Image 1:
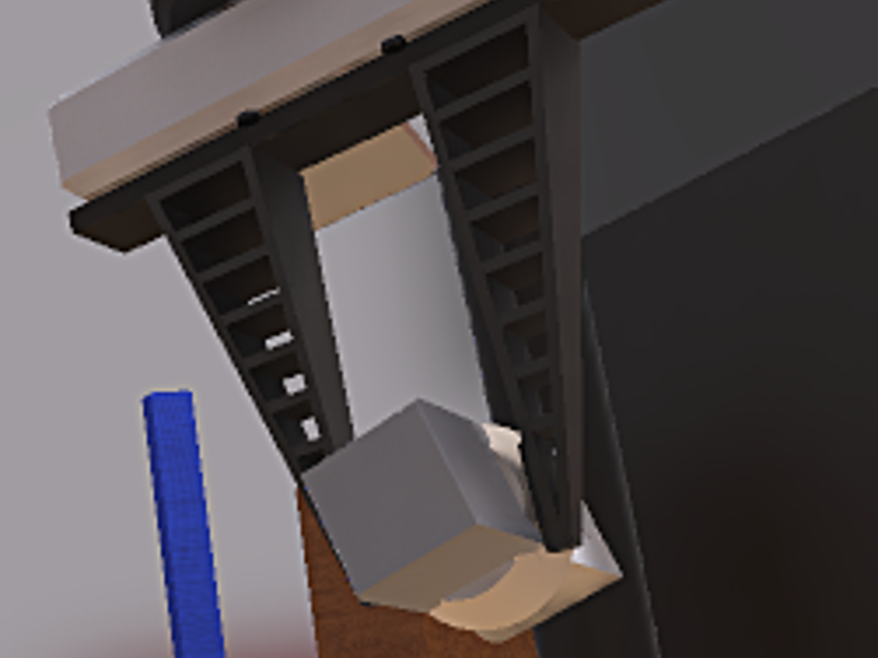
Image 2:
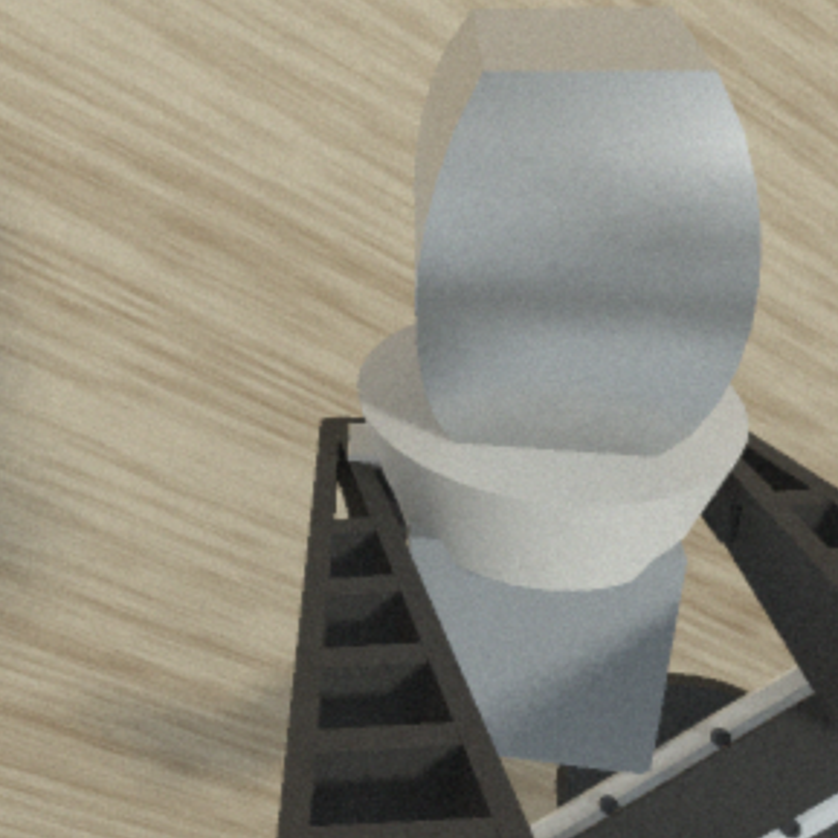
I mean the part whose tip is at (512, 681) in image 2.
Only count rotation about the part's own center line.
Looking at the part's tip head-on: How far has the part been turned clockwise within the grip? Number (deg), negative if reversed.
-13.6
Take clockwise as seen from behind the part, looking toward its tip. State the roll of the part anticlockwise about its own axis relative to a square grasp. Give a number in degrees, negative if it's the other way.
-13.6
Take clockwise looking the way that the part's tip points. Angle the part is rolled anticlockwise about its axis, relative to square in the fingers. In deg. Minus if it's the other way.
-13.6
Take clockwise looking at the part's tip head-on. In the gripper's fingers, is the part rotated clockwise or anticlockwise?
Anticlockwise
